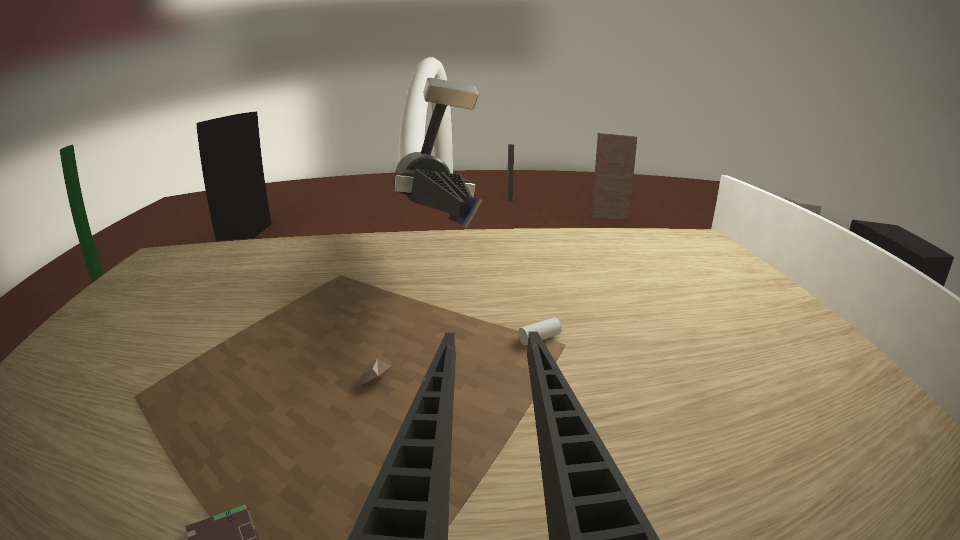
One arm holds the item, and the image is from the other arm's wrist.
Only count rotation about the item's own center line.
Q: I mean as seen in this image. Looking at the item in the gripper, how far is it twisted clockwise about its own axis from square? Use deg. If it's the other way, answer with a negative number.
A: 24
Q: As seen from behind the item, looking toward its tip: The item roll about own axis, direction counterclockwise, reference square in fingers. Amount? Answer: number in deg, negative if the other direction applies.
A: 24
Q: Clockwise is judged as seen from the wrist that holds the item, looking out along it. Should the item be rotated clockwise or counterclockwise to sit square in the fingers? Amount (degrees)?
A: 24 deg clockwise
